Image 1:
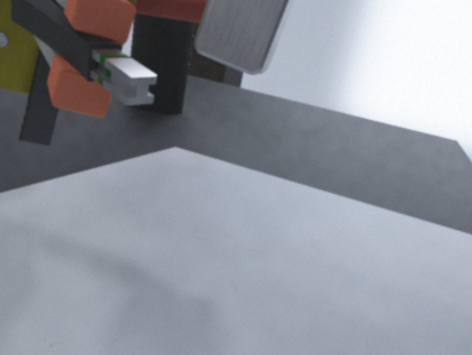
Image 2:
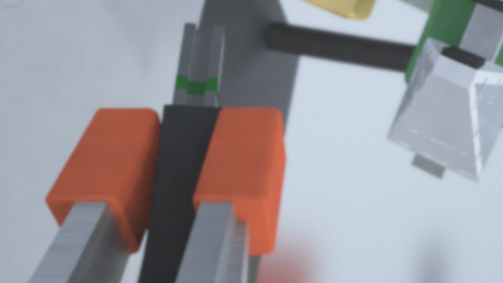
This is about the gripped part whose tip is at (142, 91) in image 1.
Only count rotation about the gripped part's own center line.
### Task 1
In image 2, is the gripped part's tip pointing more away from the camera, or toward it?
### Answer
Away

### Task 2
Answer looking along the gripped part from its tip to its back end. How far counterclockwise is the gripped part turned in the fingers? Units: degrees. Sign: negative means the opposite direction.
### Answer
13
